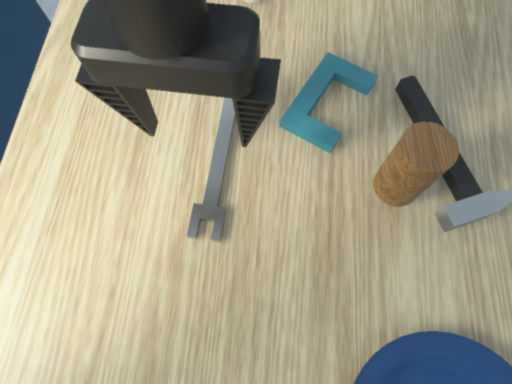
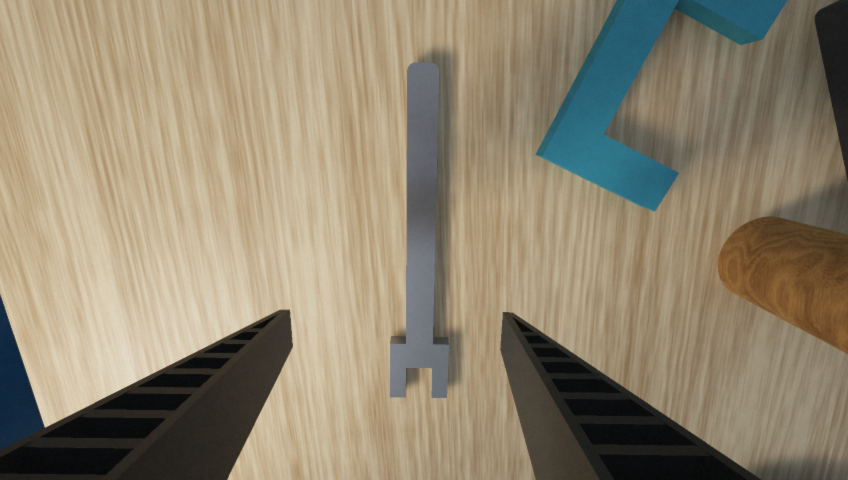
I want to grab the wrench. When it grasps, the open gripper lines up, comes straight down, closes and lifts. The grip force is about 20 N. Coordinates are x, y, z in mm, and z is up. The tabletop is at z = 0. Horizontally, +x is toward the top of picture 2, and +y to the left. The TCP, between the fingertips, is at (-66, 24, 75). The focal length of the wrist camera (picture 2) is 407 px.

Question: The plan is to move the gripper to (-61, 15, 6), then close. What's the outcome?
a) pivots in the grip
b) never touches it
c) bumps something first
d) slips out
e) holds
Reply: e

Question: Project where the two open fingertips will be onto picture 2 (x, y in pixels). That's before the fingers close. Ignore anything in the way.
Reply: (349, 259) and (495, 261)

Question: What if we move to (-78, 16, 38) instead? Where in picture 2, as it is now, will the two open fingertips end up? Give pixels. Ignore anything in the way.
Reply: (334, 315) and (502, 317)

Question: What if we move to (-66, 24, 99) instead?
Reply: (268, 363) and (514, 366)
